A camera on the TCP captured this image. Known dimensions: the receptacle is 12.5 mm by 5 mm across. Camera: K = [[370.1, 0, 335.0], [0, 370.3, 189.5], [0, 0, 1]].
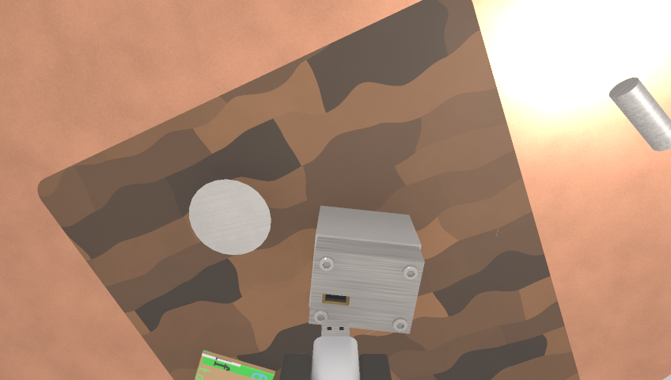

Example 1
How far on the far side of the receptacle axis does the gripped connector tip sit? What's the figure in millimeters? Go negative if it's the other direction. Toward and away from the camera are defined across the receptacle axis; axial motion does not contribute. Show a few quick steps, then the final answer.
Tip at (335, 323), receptacle at (335, 299)
Gap along the axis ≈ 5.9 mm
Pushed straight in, it lands at (335, 314)
Its miss has a component of 15.0 px away from the camera
Scale that way ≈ 1.83 px/mm
Offset = 15.0 / 1.83 = 8.2 mm
So: 8.2
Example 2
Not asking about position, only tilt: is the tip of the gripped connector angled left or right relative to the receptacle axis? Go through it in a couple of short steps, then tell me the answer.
Tip at (335, 323)
20 mm back along its center line: (335, 358)
If it were straight, that would be at (334, 357)
The difference has a component of 1.4 px right
At about 2.52 px/mm, that's 1.4 / 2.52 = 0.6 mm
Its tail end leans asin(0.6 / 20) = 2° that way, so its tip points left
So: left
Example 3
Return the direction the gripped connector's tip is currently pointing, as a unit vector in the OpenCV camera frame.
[0.00, -0.37, 0.93]
